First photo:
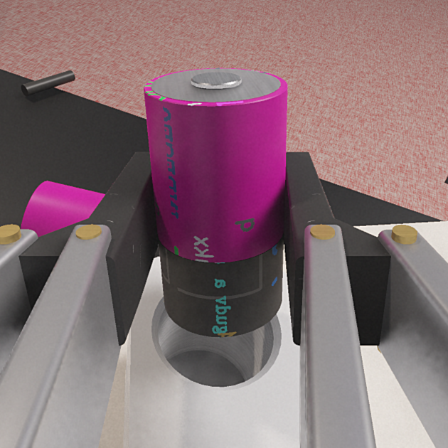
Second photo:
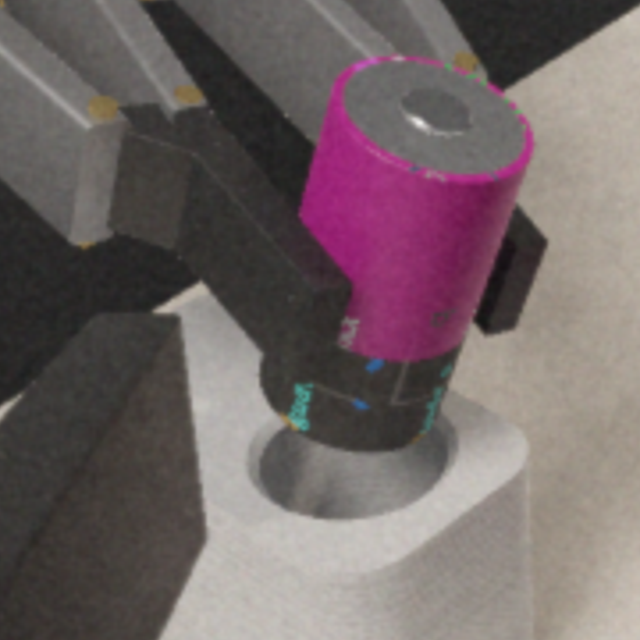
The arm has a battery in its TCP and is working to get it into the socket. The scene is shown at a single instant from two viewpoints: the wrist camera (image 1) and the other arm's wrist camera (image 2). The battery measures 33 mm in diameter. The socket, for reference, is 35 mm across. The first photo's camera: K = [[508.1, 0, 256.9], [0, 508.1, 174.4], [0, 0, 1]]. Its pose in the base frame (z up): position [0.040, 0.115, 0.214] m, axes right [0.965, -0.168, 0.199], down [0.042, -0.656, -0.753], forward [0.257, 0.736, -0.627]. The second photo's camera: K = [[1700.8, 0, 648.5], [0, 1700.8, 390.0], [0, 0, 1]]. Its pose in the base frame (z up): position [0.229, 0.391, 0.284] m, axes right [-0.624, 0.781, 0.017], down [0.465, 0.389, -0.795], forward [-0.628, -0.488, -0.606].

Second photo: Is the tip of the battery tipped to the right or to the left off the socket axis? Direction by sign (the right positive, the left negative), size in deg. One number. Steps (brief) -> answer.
Tip at (350, 388)
50 mm back along its center line: (418, 170)
If it were straight, that would be at (322, 144)
The difference has a component of 91.7 px to the right
At about 6.21 px/mm, that's 91.7 / 6.21 = 14.8 mm
Its tail end leans asin(14.8 / 50) = 17° that way, so its tip points to the left
Final answer: -17
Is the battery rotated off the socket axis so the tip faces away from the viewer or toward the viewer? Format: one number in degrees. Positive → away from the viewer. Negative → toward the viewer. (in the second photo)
8
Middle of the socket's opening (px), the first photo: (217, 327)
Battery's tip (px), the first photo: (223, 296)
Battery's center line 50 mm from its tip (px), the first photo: (217, 128)
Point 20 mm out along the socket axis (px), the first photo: (229, 285)
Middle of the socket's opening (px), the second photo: (353, 450)
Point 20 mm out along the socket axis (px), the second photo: (343, 364)
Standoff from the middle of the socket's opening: 14.4 mm
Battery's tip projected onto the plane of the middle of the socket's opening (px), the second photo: (357, 450)
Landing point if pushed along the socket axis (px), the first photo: (216, 325)
